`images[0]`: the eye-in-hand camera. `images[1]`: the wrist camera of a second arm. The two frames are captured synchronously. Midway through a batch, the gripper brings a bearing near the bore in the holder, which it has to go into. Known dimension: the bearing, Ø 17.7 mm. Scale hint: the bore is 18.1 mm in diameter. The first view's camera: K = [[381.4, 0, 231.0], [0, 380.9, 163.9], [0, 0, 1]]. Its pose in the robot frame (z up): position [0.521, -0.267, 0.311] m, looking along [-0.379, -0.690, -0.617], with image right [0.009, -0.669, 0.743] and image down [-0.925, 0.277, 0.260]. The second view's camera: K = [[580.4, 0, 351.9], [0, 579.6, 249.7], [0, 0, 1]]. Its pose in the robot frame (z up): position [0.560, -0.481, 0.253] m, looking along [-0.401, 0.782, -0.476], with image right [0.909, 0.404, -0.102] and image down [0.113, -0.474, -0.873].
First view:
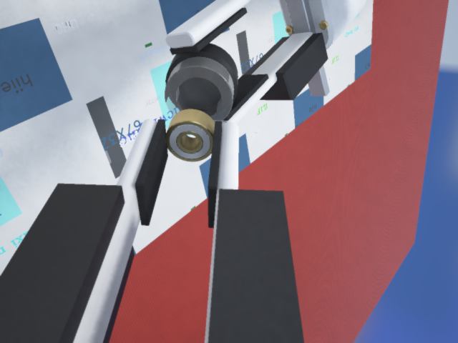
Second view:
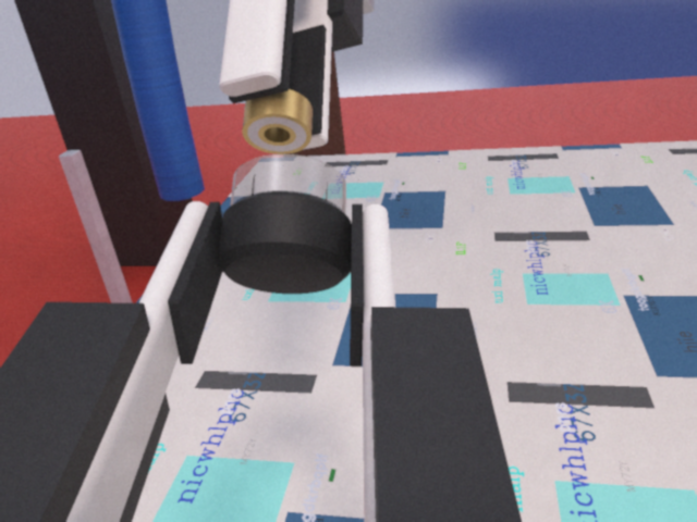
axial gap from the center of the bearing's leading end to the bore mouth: 15.3 mm
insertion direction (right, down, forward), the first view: [0.04, -0.59, 0.80]
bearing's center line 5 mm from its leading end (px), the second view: (278, 119)
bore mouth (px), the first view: (198, 98)
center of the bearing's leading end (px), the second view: (277, 135)
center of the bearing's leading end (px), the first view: (193, 129)
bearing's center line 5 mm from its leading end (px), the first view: (191, 137)
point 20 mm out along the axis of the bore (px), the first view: (192, 124)
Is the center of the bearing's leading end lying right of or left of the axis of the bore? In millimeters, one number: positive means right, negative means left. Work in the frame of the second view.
-4.1
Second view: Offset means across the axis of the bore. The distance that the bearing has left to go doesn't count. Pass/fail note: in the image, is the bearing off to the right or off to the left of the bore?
Off to the left
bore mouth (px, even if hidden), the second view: (290, 183)
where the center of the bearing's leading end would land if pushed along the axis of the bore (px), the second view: (273, 187)
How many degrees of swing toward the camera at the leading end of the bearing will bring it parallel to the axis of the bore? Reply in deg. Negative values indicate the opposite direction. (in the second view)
-2
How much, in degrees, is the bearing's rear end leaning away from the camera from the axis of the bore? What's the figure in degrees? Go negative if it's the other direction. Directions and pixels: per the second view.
2
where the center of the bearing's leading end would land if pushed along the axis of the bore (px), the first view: (197, 110)
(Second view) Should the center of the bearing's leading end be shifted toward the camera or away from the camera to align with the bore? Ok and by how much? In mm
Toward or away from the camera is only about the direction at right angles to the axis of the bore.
toward, 3.0 mm
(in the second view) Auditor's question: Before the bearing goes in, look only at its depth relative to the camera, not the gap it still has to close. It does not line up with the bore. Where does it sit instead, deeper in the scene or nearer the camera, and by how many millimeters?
Deeper in the scene, 3.0 mm
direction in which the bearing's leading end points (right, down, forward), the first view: [0.06, -0.61, 0.79]
